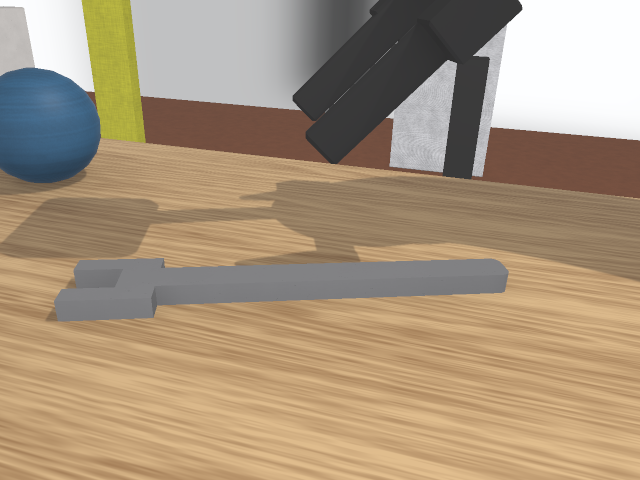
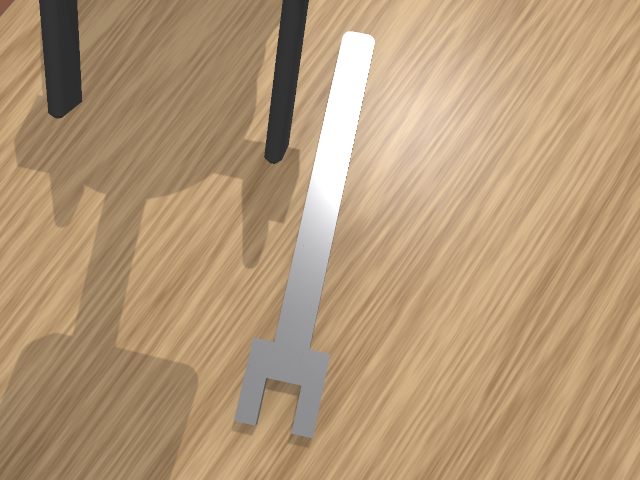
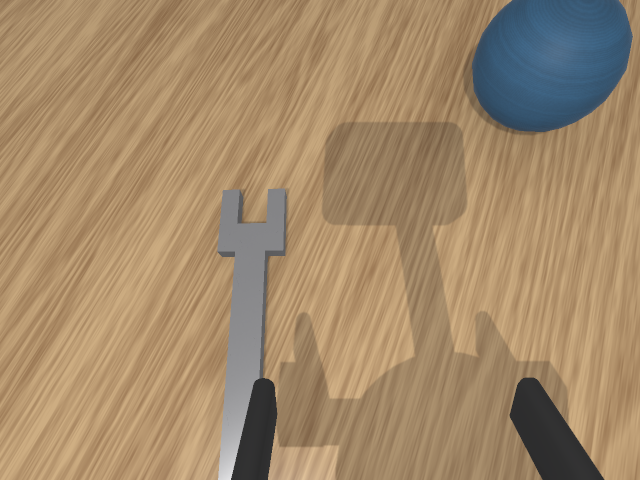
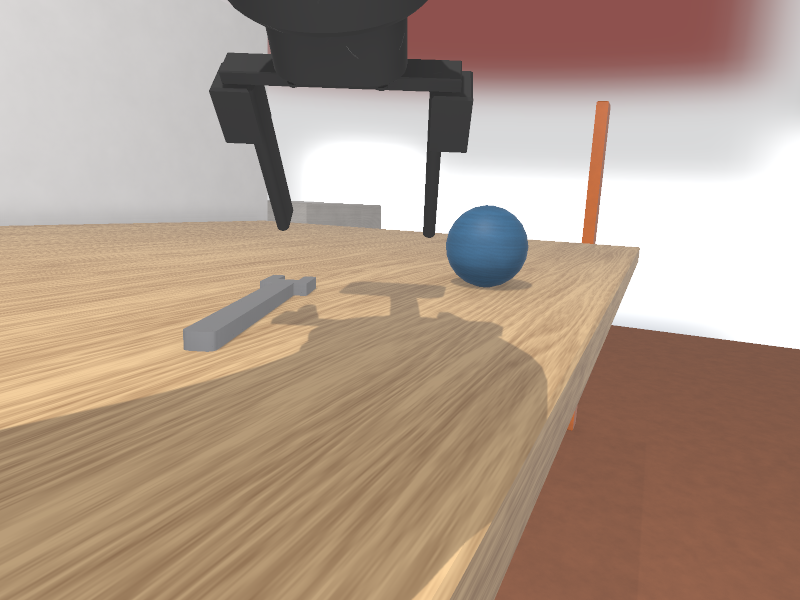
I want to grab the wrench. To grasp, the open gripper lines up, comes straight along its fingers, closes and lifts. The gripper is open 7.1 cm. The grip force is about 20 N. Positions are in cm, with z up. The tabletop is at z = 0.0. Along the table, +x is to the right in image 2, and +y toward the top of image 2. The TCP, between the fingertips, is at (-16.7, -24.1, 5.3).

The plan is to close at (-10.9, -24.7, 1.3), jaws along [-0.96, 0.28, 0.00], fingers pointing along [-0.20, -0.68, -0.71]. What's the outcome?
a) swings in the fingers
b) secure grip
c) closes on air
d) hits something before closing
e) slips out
e
